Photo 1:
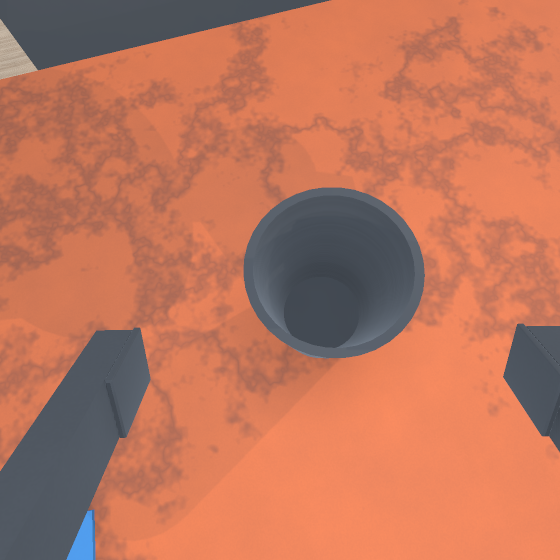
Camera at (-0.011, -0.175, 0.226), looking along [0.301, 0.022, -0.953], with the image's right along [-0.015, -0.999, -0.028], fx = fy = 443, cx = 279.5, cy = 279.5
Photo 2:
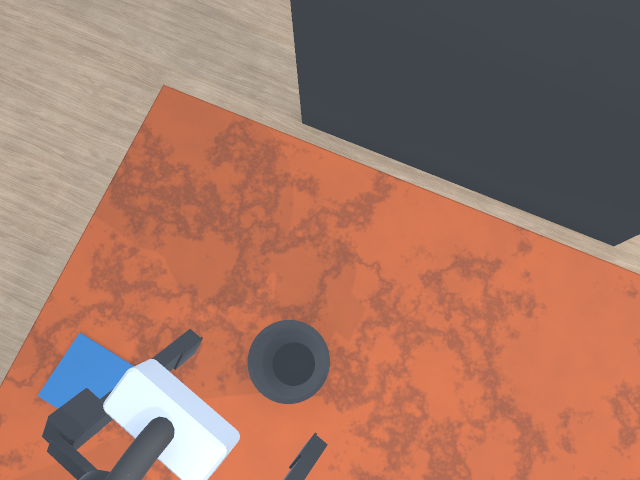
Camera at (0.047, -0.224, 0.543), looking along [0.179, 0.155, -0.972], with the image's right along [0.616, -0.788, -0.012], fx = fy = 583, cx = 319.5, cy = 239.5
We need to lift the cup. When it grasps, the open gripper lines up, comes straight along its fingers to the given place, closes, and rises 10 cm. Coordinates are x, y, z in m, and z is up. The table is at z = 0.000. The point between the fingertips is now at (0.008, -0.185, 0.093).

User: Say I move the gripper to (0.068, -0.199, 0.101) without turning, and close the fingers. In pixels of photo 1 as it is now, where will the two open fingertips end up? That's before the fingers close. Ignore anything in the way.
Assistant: (194, 165) and (530, 158)

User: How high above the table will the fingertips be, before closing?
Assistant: 0.101 m

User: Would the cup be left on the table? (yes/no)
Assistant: yes
